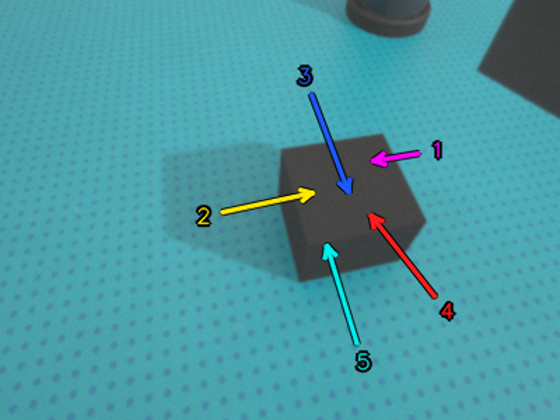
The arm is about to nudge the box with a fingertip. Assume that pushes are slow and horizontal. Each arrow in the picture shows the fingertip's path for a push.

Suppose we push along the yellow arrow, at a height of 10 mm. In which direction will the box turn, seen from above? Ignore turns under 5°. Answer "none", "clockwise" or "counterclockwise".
clockwise
